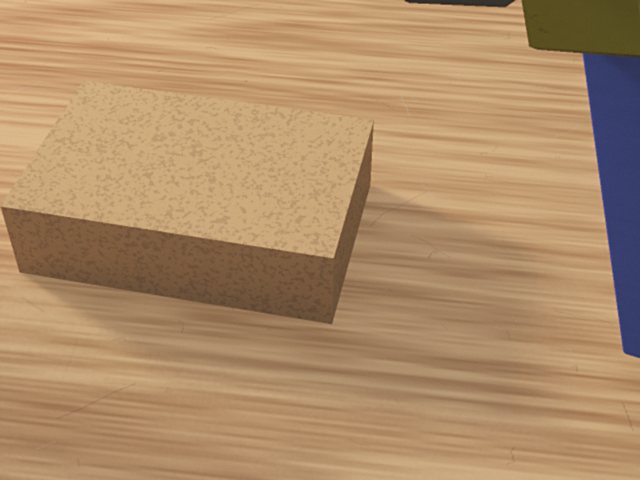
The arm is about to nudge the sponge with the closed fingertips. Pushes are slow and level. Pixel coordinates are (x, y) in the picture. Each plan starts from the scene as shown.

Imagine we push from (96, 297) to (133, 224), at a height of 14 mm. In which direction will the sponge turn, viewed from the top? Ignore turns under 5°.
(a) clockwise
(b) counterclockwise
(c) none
a

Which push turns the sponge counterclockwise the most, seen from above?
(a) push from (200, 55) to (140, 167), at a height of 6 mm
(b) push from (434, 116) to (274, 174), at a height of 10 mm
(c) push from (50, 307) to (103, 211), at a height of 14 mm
(a)

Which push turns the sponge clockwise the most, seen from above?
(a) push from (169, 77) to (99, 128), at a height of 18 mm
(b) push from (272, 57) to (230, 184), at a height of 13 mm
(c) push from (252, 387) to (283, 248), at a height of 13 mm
(b)

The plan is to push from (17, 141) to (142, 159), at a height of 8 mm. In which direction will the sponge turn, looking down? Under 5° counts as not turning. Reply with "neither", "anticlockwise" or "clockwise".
clockwise

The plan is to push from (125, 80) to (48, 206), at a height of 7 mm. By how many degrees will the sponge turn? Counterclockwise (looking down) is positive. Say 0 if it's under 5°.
34

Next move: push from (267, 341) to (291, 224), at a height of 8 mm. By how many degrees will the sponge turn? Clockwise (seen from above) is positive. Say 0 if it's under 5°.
-30

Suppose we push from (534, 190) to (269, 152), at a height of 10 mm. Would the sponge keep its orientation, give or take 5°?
No
